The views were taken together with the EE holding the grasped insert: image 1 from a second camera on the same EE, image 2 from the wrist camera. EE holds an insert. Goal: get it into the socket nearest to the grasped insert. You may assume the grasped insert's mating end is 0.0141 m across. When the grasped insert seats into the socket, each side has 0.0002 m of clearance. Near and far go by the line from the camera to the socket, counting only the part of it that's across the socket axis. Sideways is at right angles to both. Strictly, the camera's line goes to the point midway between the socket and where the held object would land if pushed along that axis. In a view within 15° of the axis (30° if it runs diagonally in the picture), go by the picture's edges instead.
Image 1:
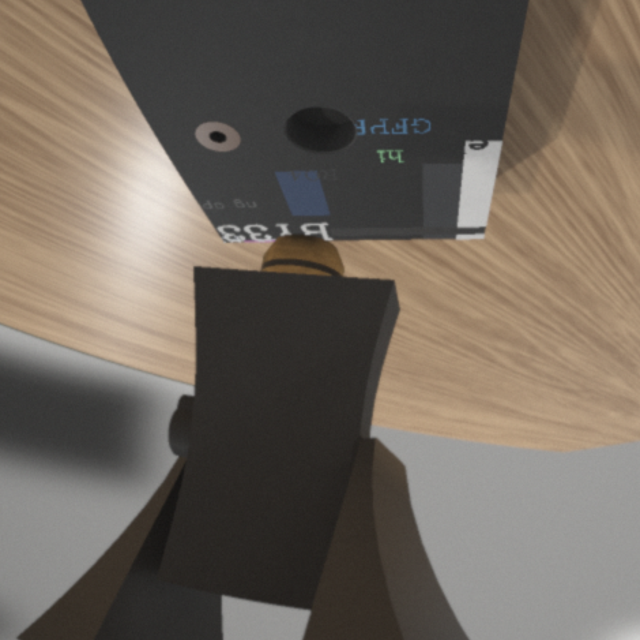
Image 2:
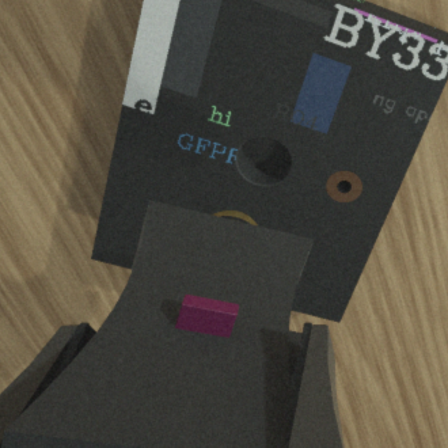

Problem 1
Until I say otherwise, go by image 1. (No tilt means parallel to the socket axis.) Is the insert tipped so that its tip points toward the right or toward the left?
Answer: Its tip points toward the right.
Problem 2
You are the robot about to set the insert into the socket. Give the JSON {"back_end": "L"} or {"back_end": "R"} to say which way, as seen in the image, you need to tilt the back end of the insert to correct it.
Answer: {"back_end": "R"}
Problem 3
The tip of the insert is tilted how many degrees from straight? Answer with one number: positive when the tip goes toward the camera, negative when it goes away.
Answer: +5°
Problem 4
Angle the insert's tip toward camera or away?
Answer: away
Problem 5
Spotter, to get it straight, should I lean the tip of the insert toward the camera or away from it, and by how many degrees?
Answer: Away from the camera, 5°
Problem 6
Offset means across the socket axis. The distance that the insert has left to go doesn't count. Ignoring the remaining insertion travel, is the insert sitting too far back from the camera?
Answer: No.
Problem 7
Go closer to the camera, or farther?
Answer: Farther.
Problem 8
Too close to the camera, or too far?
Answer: Too close.
